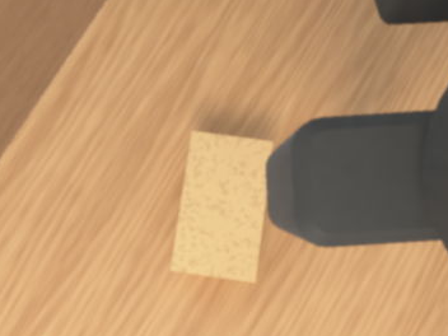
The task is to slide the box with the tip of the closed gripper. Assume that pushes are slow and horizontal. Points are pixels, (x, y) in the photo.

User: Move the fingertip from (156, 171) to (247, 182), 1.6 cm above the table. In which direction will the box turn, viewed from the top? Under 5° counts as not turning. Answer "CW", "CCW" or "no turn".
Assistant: CW
